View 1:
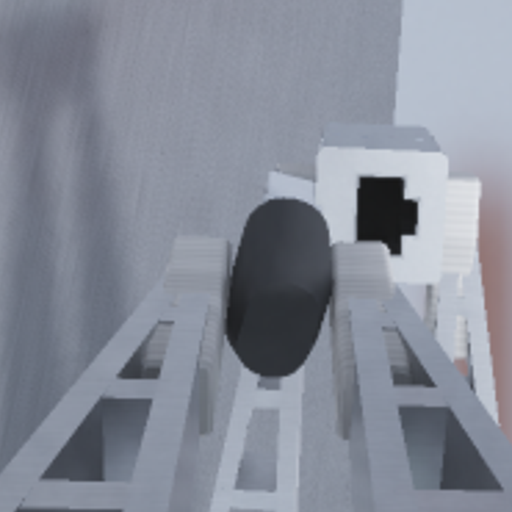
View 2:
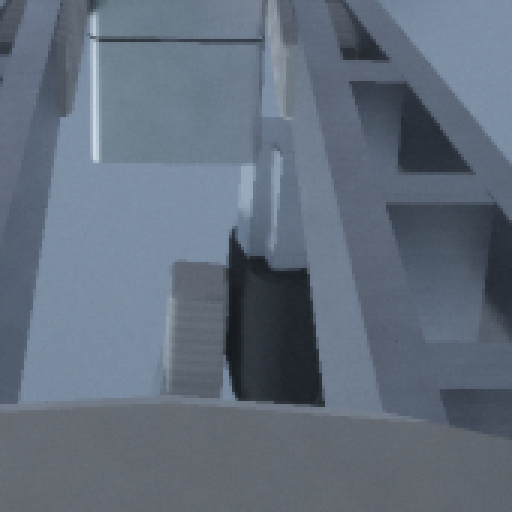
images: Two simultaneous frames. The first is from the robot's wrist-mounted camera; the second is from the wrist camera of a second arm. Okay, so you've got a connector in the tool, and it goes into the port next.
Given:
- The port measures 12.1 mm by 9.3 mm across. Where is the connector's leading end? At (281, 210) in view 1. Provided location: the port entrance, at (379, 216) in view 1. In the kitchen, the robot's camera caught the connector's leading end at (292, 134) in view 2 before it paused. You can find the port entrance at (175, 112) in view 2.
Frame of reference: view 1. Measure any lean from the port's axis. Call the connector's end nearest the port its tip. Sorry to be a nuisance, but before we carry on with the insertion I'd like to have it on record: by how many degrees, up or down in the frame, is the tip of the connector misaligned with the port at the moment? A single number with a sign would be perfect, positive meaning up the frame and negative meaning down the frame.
+12°
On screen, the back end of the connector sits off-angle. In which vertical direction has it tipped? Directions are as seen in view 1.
Down
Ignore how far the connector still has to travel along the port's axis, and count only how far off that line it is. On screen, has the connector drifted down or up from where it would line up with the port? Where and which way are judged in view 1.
Up
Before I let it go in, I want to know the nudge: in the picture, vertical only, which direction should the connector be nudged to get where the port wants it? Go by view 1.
Down
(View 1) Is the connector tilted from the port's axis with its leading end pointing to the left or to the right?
Left
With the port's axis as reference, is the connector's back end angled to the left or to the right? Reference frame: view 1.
Right
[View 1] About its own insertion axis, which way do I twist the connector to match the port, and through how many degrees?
Counterclockwise, through 14 degrees.
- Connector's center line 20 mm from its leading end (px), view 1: (280, 270)
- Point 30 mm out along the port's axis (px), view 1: (386, 262)
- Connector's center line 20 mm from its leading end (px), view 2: (279, 282)
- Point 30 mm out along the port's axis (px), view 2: (173, 305)
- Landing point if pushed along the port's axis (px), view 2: (293, 111)
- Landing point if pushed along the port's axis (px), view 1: (283, 206)
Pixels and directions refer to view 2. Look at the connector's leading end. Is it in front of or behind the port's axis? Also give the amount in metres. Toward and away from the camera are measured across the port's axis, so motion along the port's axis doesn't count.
0.0015 m behind
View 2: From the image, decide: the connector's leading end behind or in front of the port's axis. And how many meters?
0.0015 m behind
